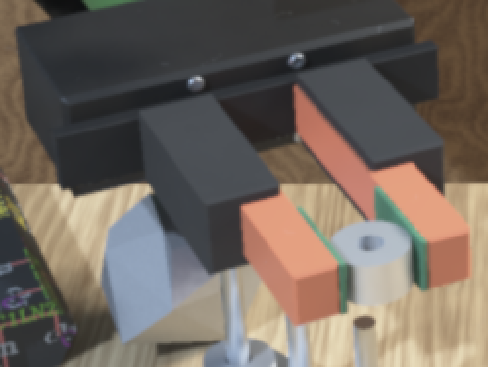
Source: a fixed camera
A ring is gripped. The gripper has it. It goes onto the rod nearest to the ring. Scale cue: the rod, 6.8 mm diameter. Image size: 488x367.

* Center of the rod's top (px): (364, 322)
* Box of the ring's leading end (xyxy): [333, 260, 413, 306]
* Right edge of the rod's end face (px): (376, 321)
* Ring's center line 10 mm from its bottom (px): (371, 253)
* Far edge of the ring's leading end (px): (372, 260)
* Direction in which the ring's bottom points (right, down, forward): [0.06, 0.86, 0.51]
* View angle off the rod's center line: 54.4°
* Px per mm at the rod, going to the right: 3.5
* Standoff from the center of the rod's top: 13 mm
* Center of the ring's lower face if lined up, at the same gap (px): (362, 285)
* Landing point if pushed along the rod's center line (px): (375, 320)

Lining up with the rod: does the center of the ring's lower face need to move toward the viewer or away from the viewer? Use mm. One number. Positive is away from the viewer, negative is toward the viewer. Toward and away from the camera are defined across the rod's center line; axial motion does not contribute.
-1

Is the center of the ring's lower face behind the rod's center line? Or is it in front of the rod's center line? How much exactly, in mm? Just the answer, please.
Behind, 1 mm

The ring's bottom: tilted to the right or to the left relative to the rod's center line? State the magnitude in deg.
Right, 1.2°

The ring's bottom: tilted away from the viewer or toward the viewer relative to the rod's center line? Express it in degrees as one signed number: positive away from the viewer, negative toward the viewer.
+0.5
